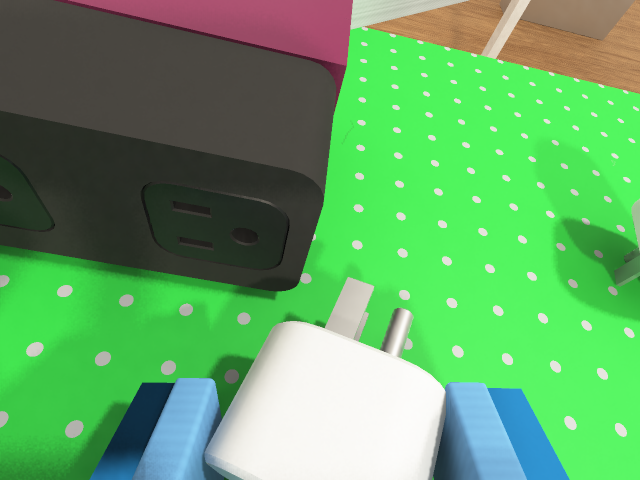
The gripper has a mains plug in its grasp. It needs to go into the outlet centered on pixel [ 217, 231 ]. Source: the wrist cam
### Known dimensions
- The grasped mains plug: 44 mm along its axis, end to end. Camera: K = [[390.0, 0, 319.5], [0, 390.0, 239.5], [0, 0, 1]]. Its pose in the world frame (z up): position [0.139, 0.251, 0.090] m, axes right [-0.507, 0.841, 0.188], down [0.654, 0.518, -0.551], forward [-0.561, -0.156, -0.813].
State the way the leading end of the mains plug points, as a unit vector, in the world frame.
[-0.99, -0.13, 0.00]
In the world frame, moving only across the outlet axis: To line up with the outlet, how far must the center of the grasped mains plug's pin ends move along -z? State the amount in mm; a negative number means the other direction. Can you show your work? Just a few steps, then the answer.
Move right ≈ -38.4 mm, along [-0.43, 0.90, 0.08]
Move to the far side ≈ -12.3 mm, along [-0.04, 0.08, -1.00]
z: -38.4 × 0.08 + -12.3 × -1.0 = 9.2 mm
=> -9.2
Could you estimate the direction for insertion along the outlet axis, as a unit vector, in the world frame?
[-0.90, -0.43, 0.00]
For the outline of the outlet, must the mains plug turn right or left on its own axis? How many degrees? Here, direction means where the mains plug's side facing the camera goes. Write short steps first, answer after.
Across its leading end, its midline runs from (347, 292) to (413, 315)
Matched to the outlet, that would run from (348, 288) to (411, 319)
So it's rolled about 12° left
=> right, 12°
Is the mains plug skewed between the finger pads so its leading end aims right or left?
right
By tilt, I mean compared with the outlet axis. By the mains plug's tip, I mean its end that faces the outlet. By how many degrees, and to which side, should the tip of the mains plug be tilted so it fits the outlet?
18° to the left
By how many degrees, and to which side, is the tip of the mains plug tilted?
18° to the right
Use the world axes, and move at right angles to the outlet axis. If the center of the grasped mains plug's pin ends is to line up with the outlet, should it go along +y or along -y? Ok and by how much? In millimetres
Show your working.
Move right ≈ -38.4 mm, along [-0.43, 0.90, 0.08]
Move to the far side ≈ -12.3 mm, along [-0.04, 0.08, -1.00]
y: -38.4 × 0.9 + -12.3 × 0.08 = -35.5 mm
=> -y, 35.5 mm
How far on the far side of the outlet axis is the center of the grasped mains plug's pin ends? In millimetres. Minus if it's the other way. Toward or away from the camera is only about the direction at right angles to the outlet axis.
12.3
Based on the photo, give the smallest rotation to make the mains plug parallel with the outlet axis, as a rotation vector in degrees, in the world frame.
[0, 0, 18]
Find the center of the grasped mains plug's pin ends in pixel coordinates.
(379, 303)
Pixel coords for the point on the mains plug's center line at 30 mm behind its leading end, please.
(332, 430)
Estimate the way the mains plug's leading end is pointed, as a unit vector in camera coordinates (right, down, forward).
[0.39, -0.72, 0.58]
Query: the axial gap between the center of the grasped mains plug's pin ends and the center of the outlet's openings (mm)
5.8 mm
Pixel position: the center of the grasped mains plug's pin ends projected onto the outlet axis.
(210, 254)
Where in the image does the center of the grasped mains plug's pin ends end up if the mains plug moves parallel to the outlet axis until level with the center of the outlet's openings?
(379, 282)
